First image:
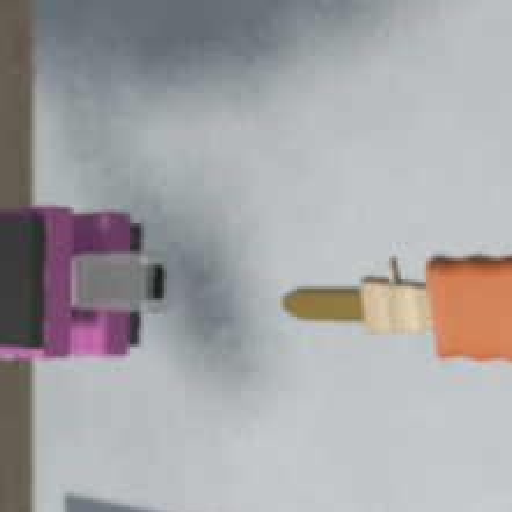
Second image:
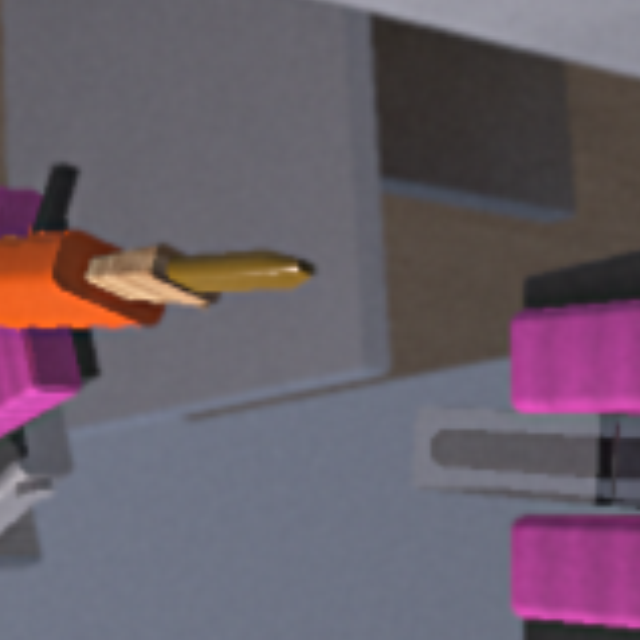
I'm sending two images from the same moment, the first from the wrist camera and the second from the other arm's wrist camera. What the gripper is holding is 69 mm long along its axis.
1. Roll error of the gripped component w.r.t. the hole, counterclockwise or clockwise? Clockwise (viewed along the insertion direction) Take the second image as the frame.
Counterclockwise
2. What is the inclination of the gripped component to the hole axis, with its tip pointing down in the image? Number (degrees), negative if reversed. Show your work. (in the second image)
Tip at (306, 267)
30 mm back along its center line: (55, 281)
If it were straight, that would be at (55, 281)
The difference has a component of 0.0 px down in the image
At about 10.98 px/mm, that's 0.0 / 10.98 = 0.0 mm
Its tail end leans asin(0.0 / 30) = 0° that way
=> 0
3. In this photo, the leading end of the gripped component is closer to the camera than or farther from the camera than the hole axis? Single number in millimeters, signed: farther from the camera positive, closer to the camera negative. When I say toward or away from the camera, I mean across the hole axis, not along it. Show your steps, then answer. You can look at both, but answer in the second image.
The second image: tip at (306, 267), hole at (457, 448)
The first image: tip at (283, 303), hole at (159, 282)
Let g be the gap along the axis, d the offset away from the second image's camera, and s the offset downward in the second image
s ≈ -13.0 mm
In the second image it looks 11.1 mm out along the axis: 0.76 g - 0.65 d - 0.04 s = 11.1
In the first image it looks 2.9 mm across the axis (down is positive): -1.0 d - 0.04 s = 2.9
Solving: g = 11.9 mm, d = -2.4 mm
=> -2.4
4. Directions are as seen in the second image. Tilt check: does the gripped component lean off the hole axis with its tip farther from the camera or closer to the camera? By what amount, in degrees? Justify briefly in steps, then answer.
Tip at (306, 267)
30 mm back along its center line: (55, 281)
If it were straight, that would be at (55, 281)
The difference has a component of 0.0 px farther from the camera
At about 8.95 px/mm, that's 0.0 / 8.95 = 0.0 mm
Its tail end leans asin(0.0 / 30) = 0° that way
=> 0°
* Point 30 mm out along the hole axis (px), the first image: (358, 283)
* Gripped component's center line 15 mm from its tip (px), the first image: (385, 305)
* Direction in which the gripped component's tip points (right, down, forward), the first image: [-0.68, 0.02, 0.74]
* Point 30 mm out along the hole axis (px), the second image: (161, 429)
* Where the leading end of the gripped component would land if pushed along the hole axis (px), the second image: (440, 259)
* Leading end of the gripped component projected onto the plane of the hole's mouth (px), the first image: (213, 301)
